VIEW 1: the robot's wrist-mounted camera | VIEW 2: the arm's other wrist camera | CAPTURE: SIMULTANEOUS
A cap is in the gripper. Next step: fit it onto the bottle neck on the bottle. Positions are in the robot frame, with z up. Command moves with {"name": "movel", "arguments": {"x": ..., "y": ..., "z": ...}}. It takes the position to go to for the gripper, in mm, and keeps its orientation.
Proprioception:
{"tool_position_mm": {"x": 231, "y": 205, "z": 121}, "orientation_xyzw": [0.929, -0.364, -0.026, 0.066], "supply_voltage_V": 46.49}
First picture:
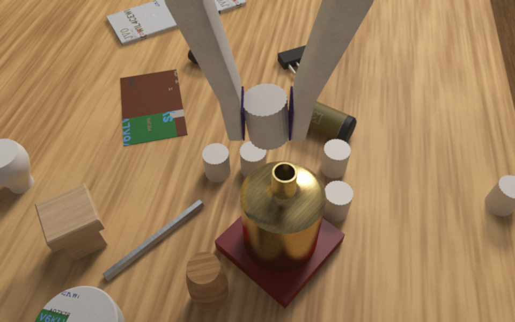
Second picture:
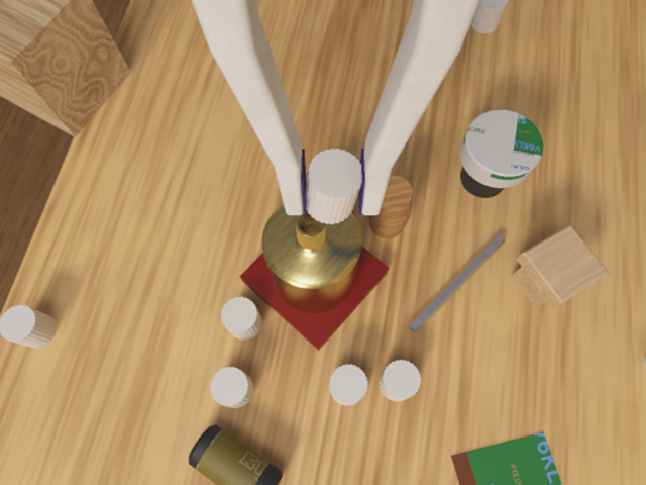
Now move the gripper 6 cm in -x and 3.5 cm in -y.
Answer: {"name": "movel", "arguments": {"x": 171, "y": 170, "z": 121}}

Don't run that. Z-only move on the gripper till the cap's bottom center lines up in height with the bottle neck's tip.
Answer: {"name": "movel", "arguments": {"x": 231, "y": 205, "z": 92}}
